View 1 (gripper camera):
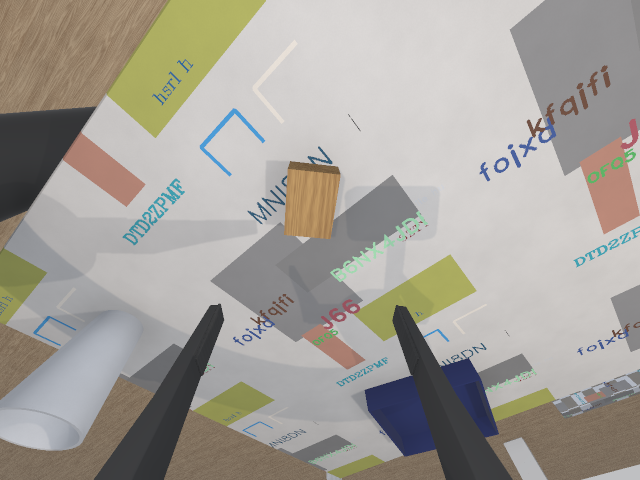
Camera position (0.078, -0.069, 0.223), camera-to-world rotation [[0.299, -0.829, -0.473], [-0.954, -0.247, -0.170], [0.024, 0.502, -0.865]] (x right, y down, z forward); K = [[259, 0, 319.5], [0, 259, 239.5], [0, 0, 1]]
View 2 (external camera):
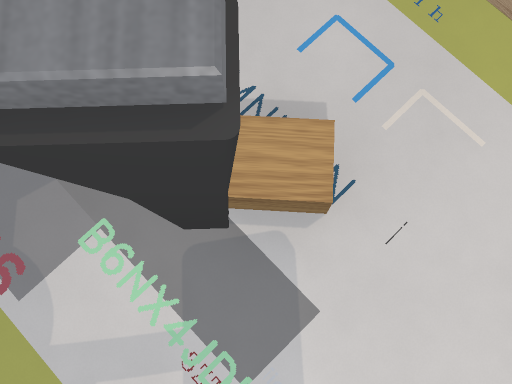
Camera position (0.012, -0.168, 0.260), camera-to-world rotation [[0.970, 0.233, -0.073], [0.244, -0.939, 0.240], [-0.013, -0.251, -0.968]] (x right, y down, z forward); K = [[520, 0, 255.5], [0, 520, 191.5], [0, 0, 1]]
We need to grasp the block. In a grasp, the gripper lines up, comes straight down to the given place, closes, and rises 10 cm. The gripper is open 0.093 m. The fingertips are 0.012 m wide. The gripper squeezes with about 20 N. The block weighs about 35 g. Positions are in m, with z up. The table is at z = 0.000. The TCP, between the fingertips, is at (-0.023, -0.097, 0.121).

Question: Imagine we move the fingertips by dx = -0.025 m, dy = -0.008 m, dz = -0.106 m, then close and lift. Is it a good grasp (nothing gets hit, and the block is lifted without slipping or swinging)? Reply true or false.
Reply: false

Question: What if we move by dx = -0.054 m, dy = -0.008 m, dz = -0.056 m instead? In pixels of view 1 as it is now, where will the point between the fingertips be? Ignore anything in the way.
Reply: (301, 310)

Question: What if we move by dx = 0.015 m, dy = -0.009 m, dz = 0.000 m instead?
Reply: (333, 296)

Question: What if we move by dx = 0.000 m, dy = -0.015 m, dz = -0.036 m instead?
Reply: (331, 277)

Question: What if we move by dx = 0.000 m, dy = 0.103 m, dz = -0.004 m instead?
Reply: (108, 263)
